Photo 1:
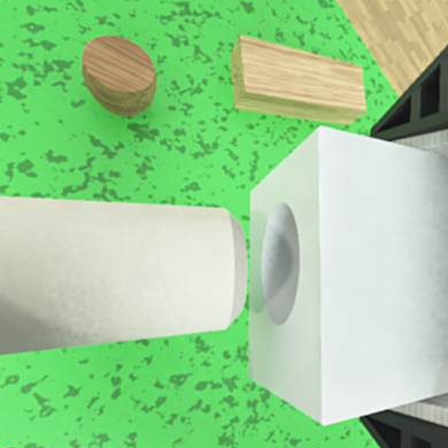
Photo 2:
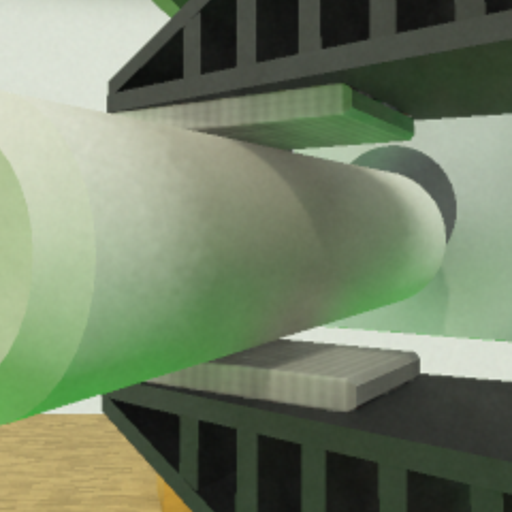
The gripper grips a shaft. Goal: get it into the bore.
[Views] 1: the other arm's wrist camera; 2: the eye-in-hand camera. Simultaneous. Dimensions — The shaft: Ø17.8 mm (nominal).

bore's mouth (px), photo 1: x=278, y=263
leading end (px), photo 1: x=237, y=267
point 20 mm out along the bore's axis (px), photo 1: x=106, y=262
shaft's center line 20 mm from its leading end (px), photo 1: x=57, y=273
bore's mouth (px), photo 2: x=390, y=208
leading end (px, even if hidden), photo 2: x=382, y=236
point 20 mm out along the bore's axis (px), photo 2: x=334, y=201
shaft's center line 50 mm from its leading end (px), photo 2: x=179, y=245
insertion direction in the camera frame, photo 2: [0.57, 0.09, 0.82]
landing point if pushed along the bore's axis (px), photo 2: x=393, y=237
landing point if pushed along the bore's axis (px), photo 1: x=270, y=267

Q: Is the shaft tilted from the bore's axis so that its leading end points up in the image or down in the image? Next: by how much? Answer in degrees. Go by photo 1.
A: up, 2°

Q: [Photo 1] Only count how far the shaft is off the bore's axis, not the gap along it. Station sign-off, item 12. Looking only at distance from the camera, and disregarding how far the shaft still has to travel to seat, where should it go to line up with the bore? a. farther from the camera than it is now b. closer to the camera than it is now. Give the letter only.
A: b

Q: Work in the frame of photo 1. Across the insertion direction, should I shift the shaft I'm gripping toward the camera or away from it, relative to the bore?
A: I should shift it toward the camera.

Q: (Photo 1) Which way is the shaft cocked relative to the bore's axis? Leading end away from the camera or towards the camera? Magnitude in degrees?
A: towards, 1°

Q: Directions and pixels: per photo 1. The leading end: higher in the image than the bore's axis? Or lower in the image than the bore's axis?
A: lower

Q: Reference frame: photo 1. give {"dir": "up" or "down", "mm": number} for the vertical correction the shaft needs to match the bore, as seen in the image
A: {"dir": "up", "mm": 1}

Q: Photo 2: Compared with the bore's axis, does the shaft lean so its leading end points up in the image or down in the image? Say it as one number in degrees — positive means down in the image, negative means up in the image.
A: -1

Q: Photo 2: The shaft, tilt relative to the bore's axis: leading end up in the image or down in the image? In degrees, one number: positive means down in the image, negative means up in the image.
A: -1

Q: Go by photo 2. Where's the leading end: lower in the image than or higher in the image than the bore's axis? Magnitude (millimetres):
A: lower, 4 mm

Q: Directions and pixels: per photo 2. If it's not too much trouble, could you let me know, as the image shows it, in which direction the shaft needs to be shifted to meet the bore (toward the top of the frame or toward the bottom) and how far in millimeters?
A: Toward the top of the frame, 4 mm
